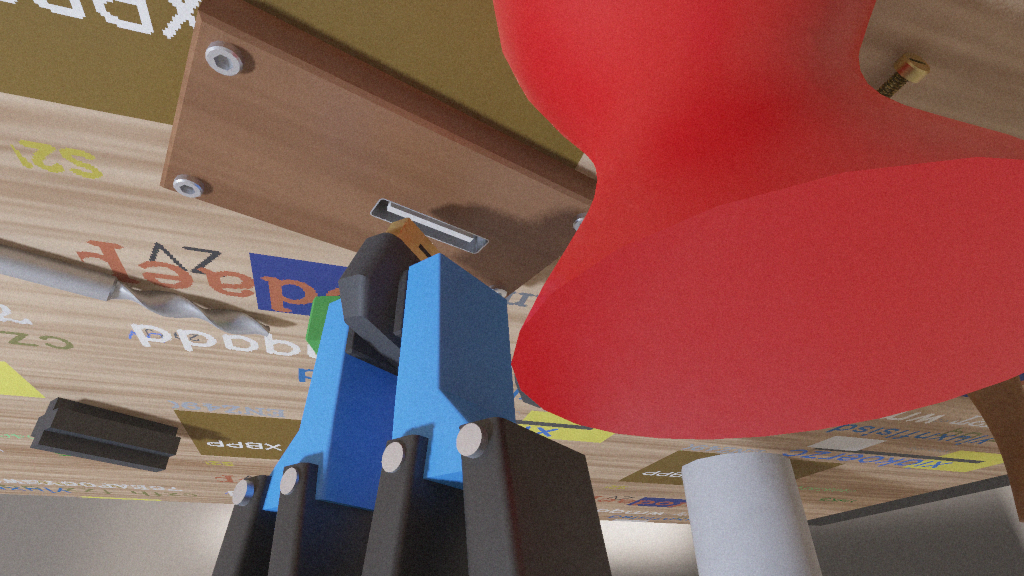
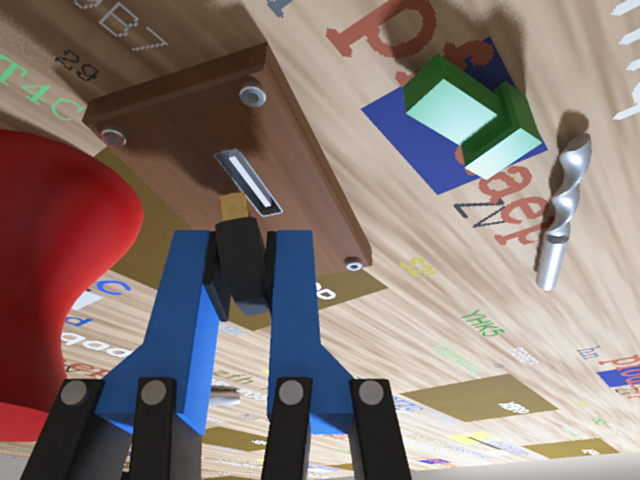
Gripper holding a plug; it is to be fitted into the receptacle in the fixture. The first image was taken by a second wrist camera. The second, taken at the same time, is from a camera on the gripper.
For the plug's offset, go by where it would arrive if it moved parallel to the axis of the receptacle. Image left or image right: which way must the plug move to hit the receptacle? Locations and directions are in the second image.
Image right
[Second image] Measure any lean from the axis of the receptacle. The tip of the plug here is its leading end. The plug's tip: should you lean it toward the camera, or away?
away
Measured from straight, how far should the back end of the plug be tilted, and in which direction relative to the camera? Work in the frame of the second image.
14°, toward the camera
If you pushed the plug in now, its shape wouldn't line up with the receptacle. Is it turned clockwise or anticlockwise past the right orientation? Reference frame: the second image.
It's turned clockwise past it.
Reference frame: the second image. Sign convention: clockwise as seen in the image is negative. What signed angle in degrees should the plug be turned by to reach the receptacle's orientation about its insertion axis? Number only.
20
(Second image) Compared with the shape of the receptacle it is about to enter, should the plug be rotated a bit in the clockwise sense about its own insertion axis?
No
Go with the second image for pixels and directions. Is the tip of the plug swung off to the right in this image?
No.
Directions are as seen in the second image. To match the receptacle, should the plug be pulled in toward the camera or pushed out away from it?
Pushed out
